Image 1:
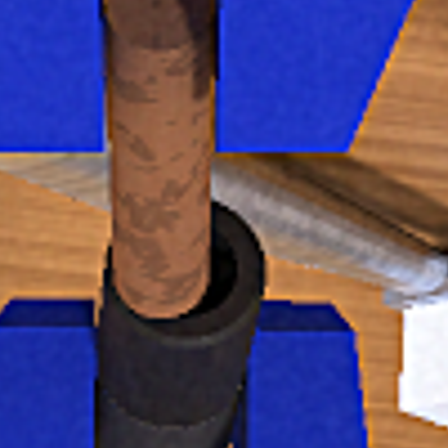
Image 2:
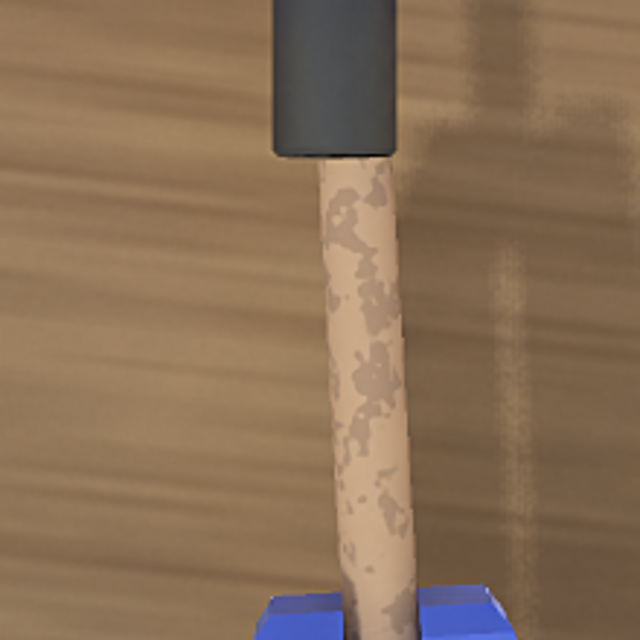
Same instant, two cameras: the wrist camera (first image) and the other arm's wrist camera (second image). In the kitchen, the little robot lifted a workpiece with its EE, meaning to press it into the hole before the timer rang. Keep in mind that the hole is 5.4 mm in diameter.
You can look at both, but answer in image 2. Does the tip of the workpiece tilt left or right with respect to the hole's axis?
left
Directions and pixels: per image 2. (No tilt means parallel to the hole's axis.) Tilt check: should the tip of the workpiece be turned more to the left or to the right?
right
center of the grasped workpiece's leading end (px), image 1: (160, 273)
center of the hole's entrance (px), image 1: (186, 268)
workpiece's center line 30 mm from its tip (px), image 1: (160, 45)
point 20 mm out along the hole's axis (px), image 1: (211, 125)
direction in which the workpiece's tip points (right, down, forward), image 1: [0.00, 0.44, 0.90]
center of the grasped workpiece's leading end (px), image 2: (354, 160)
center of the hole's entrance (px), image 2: (334, 156)
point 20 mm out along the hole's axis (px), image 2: (334, 457)
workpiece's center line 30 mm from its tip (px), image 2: (380, 616)
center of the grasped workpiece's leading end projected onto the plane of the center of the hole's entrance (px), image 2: (354, 155)
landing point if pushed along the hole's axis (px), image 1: (160, 275)
